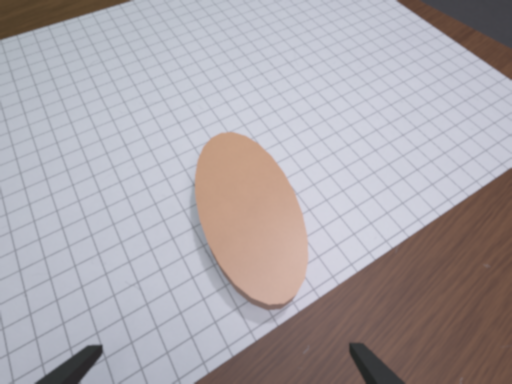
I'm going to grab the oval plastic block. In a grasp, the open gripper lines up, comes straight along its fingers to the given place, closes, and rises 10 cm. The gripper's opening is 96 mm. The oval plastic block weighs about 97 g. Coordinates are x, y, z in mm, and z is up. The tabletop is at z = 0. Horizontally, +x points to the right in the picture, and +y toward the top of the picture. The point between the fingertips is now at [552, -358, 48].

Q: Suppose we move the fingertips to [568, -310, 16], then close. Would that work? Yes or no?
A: Yes

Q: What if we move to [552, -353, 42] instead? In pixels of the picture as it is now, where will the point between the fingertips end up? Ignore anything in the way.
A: [227, 334]
